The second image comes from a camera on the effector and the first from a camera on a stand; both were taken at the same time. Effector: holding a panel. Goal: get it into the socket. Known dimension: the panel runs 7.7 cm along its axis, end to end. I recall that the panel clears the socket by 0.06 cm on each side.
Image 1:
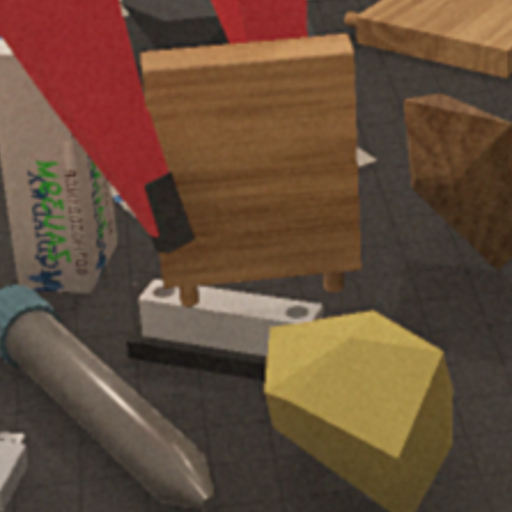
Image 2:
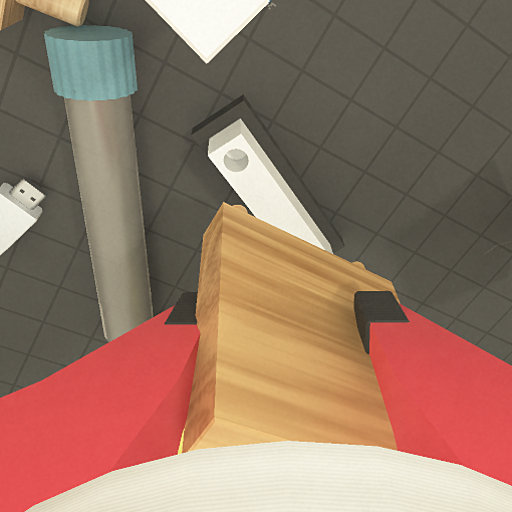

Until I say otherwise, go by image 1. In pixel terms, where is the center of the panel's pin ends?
[262, 295]

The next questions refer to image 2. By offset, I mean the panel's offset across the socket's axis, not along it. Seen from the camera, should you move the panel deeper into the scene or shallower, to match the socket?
Shallower

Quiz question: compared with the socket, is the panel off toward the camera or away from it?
Away from it

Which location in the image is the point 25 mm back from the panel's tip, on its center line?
[308, 294]

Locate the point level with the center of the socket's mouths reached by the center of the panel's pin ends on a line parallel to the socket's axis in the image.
[298, 236]

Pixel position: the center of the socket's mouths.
[277, 215]

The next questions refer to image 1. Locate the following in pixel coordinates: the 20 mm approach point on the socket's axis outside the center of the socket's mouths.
[224, 241]

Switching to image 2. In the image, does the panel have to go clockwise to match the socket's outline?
Yes.

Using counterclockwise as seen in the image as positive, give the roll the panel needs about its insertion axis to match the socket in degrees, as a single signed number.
-26

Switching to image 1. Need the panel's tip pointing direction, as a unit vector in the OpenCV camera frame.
[0.05, 0.88, 0.47]

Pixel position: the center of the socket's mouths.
[229, 301]

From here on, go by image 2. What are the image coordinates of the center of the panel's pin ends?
[299, 241]

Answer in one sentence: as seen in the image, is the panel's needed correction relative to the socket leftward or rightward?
Its needed correction is leftward.

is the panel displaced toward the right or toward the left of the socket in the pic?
toward the right

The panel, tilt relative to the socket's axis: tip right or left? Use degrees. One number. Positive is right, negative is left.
1

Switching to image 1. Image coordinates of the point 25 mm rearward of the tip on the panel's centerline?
[257, 220]

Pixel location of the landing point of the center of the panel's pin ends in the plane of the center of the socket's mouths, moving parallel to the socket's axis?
[263, 304]

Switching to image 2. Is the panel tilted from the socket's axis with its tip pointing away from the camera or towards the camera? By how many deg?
1 degree towards

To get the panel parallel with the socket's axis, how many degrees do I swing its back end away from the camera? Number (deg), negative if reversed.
-1

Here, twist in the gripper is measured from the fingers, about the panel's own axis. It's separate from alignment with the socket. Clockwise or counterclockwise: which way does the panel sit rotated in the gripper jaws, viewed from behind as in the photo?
Clockwise

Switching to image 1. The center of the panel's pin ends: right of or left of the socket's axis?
Right
